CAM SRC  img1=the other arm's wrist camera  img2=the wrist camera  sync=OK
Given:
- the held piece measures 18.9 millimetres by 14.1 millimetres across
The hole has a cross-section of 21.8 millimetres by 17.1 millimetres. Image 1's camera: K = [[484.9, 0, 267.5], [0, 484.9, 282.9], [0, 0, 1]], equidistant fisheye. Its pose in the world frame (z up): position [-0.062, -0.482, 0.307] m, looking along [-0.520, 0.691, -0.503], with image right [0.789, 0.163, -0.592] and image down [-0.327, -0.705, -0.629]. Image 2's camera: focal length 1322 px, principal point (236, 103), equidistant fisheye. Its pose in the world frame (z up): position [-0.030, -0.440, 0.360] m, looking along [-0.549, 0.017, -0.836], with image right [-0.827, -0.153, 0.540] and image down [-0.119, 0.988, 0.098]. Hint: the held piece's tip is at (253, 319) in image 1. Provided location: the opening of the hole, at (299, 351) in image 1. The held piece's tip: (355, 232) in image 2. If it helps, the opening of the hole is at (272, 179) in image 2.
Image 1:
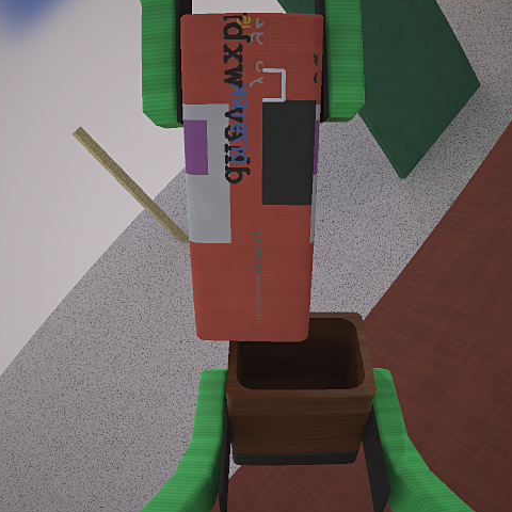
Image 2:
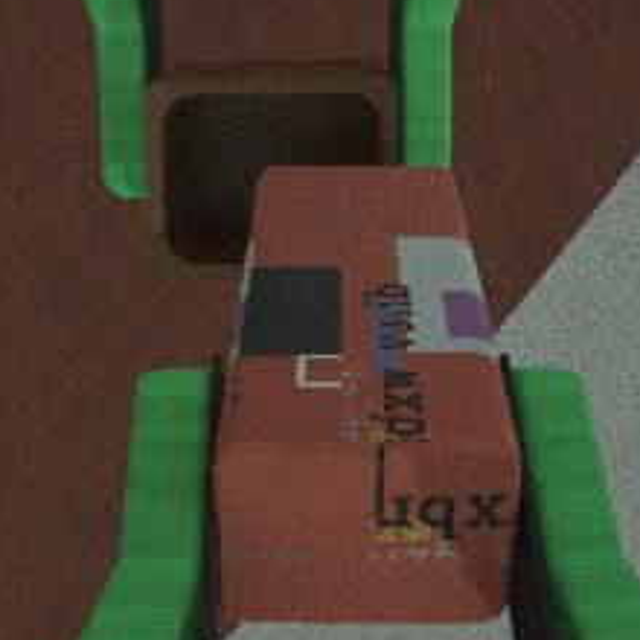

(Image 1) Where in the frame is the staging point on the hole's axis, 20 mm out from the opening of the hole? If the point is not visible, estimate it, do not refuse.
(306, 260)
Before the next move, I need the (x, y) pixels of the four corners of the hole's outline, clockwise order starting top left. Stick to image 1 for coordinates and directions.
(239, 317), (354, 317), (367, 388), (235, 389)
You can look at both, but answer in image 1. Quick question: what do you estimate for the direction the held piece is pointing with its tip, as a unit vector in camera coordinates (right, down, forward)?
[-0.01, 0.87, 0.48]
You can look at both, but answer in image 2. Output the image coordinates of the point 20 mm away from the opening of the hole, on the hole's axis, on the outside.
(261, 218)
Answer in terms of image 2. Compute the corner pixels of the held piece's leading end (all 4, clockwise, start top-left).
(257, 163), (455, 164), (449, 298), (259, 297)
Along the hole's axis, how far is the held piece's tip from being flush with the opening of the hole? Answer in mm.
3.2 mm
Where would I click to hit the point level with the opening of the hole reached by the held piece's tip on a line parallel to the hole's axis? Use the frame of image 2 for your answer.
(355, 226)
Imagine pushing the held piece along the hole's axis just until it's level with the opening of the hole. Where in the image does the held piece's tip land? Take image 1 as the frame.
(253, 332)
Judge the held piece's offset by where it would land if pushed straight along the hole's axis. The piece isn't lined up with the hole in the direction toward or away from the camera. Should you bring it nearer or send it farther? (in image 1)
Nearer
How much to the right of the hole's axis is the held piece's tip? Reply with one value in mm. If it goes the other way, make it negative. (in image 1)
-8.4
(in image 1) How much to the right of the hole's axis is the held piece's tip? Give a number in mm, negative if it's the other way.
-8.4
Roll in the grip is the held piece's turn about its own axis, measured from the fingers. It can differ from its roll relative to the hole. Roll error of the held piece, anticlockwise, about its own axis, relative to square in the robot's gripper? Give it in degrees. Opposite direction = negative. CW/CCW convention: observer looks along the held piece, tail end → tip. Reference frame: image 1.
+1
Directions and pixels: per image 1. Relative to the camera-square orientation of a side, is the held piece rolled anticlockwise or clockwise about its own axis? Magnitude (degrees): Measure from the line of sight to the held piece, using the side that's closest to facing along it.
Clockwise, 2°
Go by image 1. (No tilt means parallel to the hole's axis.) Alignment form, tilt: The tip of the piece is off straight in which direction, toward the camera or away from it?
The tip is off straight by 11° toward the camera.
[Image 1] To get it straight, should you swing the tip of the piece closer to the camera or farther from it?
farther
